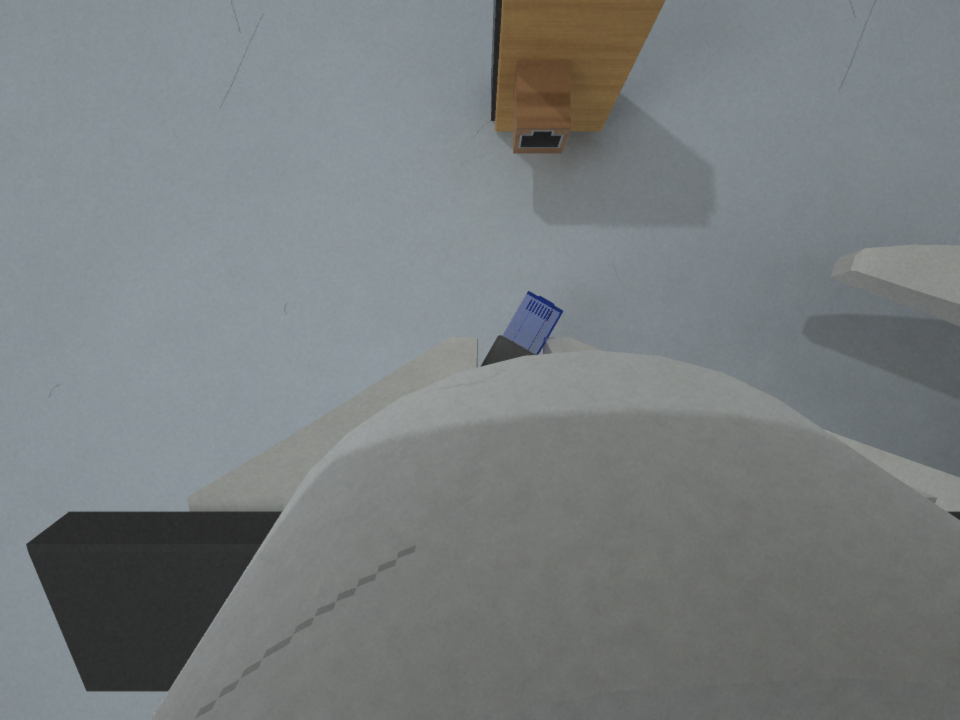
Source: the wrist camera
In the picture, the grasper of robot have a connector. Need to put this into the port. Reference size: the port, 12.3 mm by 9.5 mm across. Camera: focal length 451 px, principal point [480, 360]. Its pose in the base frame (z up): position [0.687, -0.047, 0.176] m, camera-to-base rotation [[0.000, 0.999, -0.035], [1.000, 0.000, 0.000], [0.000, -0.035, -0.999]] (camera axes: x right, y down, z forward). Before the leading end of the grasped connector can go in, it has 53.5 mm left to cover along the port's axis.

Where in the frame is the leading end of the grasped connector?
[544, 302]
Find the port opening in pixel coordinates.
[540, 141]
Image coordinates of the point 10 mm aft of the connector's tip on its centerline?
[527, 331]
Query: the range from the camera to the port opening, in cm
16.1 cm
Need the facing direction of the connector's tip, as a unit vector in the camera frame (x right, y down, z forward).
[0.50, -0.87, 0.00]
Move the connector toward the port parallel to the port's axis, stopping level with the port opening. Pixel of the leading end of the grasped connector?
[543, 121]
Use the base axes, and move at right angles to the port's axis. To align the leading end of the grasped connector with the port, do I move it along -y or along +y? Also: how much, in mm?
0.5 mm +y
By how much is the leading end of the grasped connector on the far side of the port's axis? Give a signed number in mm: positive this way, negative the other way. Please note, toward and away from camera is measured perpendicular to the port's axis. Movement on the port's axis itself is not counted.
-11.0
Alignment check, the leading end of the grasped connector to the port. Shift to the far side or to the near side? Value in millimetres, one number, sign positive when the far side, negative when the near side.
11.0
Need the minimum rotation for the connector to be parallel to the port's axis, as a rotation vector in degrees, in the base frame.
[0, -2, 30]
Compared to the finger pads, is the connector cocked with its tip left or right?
Right
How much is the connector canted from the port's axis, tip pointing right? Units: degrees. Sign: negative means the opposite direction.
30
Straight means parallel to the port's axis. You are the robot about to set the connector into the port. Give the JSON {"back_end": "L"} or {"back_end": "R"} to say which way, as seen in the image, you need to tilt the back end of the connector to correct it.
{"back_end": "R"}
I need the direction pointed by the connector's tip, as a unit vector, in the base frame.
[-0.87, 0.50, 0.03]
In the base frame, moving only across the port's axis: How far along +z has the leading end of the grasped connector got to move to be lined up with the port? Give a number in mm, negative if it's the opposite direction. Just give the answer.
-11.0
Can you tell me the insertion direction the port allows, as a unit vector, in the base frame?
[-1.00, 0.00, 0.00]
